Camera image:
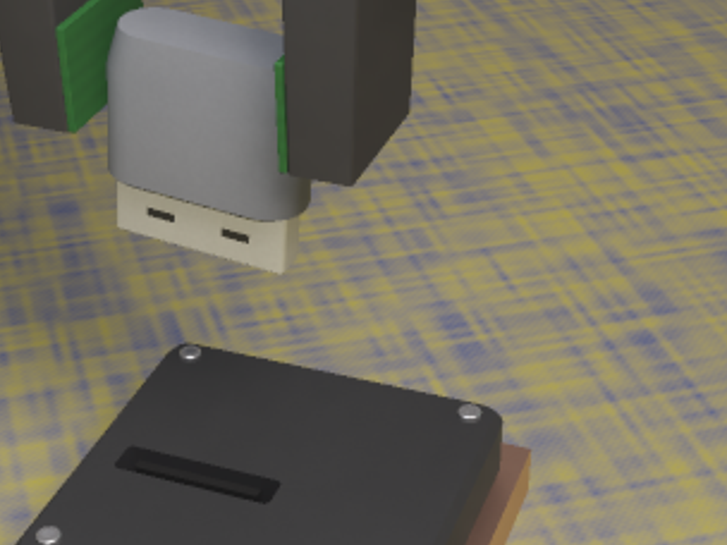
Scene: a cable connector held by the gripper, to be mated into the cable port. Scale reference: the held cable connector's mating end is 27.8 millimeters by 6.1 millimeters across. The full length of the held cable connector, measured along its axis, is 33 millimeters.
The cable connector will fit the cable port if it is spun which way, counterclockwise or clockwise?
counterclockwise
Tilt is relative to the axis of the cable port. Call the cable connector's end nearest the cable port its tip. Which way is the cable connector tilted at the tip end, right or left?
Left
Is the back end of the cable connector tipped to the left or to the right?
right
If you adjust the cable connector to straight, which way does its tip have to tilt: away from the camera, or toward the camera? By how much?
Toward the camera, 2 degrees
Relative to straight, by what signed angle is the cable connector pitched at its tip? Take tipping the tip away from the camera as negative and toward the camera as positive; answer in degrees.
-2°
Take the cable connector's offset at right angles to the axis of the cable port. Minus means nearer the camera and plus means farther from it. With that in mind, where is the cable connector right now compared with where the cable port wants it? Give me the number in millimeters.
-1.4 mm
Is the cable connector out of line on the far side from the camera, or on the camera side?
On the camera side, 1.4 mm.
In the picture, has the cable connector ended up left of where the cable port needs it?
No
